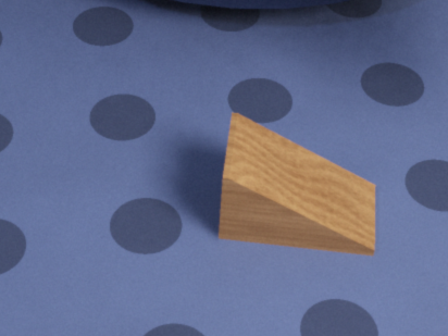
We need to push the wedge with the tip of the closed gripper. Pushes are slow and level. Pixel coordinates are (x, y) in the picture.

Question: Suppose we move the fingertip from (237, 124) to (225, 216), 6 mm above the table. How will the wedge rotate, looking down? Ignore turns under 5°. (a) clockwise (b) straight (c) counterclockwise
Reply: c
